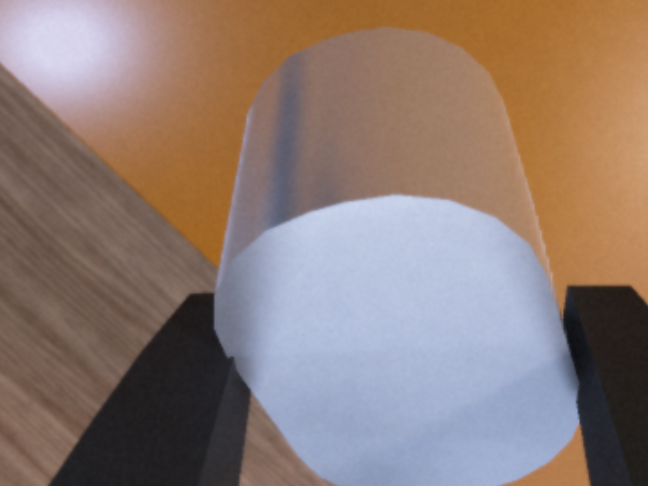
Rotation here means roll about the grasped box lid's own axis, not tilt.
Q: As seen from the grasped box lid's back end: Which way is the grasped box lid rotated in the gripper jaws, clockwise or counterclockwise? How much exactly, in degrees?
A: counterclockwise, 17 degrees

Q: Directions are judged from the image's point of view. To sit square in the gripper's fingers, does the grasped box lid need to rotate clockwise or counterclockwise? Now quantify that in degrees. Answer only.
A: clockwise, 17 degrees

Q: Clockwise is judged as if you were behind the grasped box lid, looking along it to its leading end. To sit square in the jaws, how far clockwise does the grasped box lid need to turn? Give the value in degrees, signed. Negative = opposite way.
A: 17
